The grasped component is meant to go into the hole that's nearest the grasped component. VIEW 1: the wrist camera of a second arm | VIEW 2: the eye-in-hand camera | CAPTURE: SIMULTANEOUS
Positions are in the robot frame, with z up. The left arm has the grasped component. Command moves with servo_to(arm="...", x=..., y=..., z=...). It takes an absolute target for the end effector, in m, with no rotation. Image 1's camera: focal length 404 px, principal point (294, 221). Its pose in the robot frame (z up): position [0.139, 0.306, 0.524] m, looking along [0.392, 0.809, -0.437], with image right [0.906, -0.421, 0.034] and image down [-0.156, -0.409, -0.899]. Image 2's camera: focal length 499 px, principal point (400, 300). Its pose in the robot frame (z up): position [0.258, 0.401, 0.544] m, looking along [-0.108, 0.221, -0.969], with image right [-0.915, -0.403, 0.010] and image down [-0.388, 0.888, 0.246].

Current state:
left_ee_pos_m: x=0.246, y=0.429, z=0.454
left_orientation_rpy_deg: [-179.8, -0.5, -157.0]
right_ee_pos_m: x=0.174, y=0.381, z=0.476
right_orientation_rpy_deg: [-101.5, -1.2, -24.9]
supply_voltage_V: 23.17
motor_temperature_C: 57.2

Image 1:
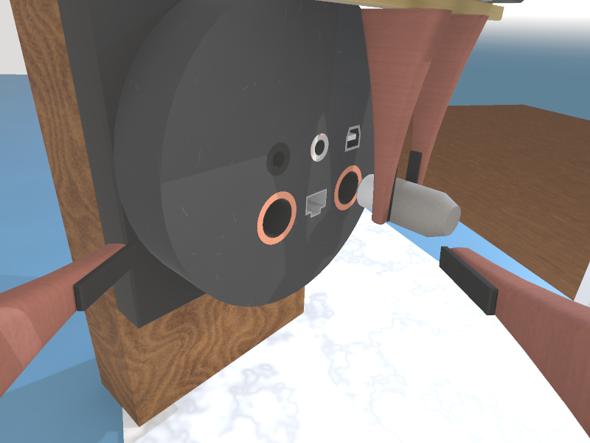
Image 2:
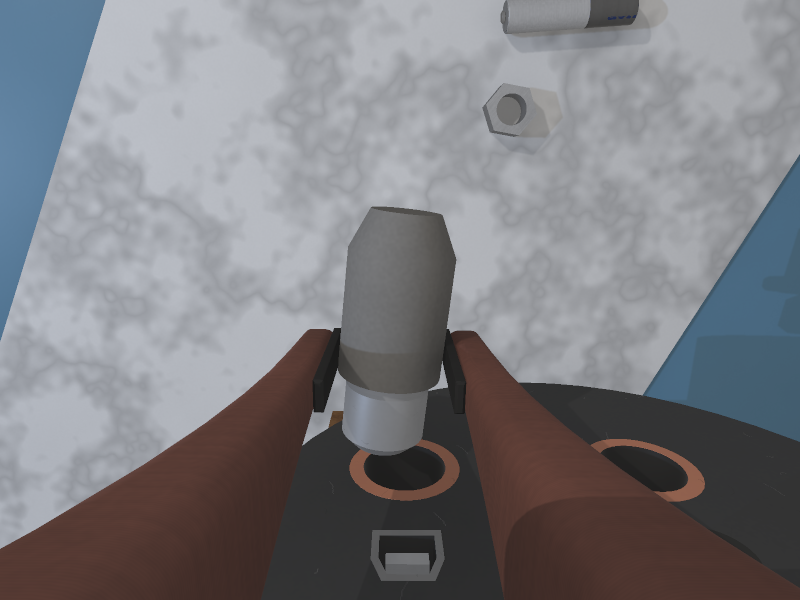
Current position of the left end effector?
x=0.246, y=0.429, z=0.454
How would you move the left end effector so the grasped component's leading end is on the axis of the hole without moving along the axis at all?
servo_to(arm="left", x=0.242, y=0.427, z=0.454)
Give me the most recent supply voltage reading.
23.17 V
